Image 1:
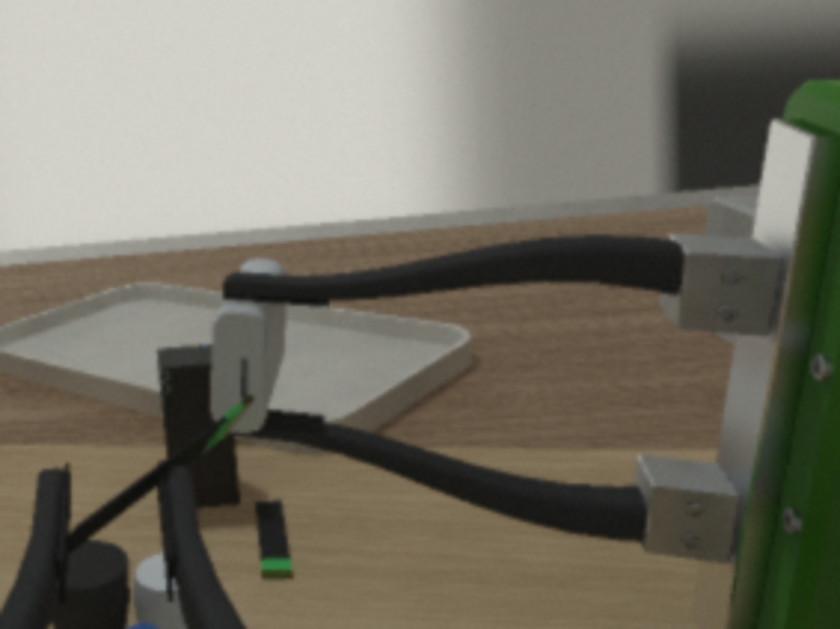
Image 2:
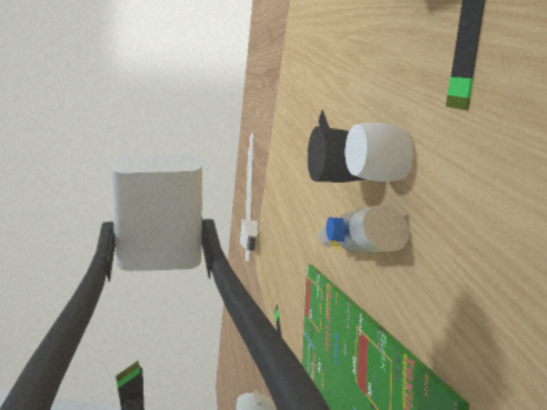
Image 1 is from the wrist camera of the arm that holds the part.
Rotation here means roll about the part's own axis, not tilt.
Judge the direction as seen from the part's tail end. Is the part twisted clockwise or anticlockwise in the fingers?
clockwise

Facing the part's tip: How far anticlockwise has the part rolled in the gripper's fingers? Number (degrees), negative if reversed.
32

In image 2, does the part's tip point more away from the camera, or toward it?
toward

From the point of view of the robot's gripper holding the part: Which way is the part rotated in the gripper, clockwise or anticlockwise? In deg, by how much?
32° clockwise

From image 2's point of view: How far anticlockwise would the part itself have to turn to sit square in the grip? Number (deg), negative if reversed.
-32

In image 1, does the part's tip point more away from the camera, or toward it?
away
